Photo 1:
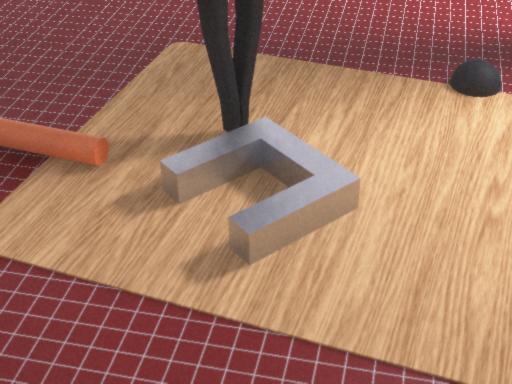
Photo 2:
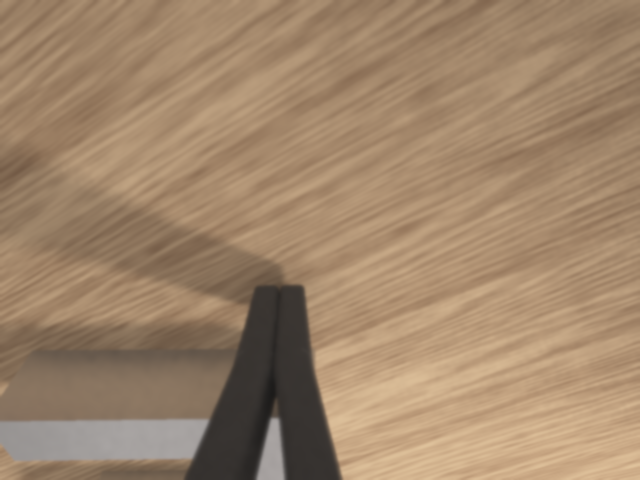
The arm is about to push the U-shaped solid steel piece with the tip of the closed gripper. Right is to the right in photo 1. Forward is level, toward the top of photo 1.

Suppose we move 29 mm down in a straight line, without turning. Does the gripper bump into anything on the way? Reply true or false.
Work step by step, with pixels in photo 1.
Path of the gripper's tip: (235, 129) to (236, 162)
Height above the table: 5 mm to -24 mm
After 6 mm, a finger hits the table at (240, 139).
Answer: true
